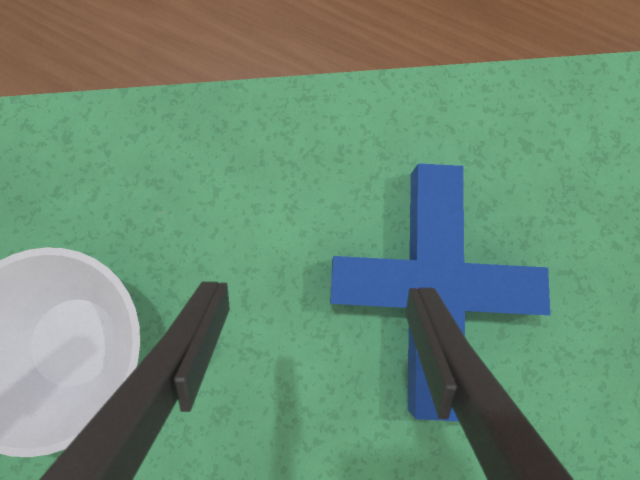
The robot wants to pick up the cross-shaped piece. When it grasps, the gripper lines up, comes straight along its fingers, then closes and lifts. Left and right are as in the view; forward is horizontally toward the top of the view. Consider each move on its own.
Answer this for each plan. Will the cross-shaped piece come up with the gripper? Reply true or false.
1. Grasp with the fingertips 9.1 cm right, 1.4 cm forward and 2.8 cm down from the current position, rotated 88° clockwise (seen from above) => false
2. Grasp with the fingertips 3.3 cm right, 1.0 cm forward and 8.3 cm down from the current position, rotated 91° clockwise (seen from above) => true
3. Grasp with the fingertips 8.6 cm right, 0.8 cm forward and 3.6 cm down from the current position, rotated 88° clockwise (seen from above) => false
